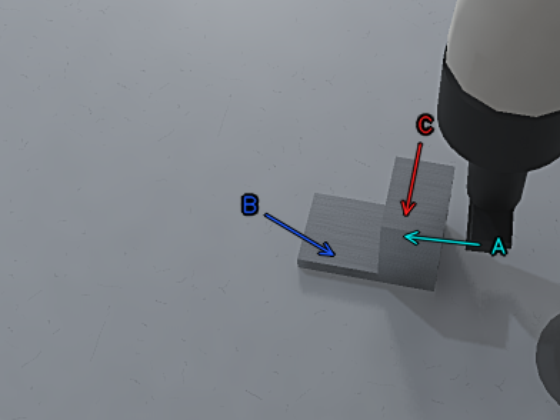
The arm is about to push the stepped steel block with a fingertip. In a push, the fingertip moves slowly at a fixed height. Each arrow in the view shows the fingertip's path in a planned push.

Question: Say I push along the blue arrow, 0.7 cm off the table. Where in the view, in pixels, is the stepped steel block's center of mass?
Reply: [402, 227]

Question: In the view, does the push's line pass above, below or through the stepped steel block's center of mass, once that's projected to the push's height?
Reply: Below it

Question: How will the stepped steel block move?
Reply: It slides, and turns counterclockwise by about 15° (seen from above).
